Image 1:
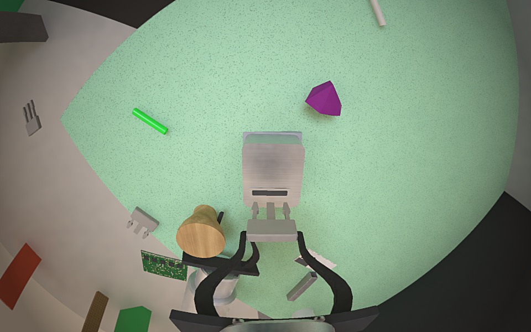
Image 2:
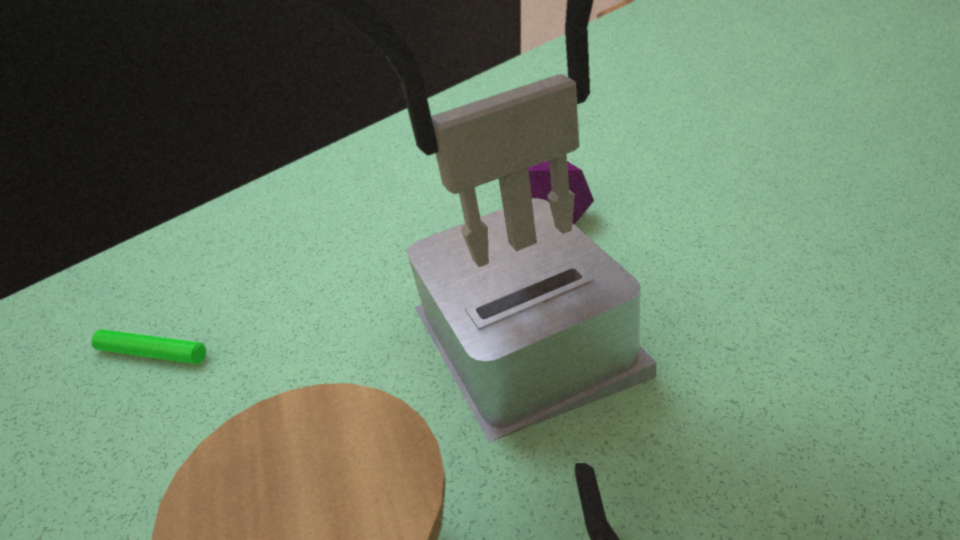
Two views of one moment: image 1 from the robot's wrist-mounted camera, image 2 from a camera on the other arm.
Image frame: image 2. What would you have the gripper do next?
It's lined up and straight, so push it straight in.
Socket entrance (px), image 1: (269, 193)
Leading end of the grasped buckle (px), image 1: (270, 204)
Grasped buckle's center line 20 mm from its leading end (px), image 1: (271, 218)
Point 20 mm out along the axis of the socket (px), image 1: (270, 205)
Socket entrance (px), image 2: (529, 293)
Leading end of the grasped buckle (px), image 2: (522, 244)
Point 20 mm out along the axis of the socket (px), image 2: (522, 239)
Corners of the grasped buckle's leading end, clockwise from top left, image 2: (471, 258), (564, 222), (572, 230), (478, 267)
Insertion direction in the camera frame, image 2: [0.16, 0.78, 0.61]
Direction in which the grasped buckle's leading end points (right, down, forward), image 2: [0.16, 0.78, 0.61]
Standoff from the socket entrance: 18 mm
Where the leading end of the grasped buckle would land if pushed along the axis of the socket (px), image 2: (529, 293)
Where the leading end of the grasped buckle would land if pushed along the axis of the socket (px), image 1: (269, 193)
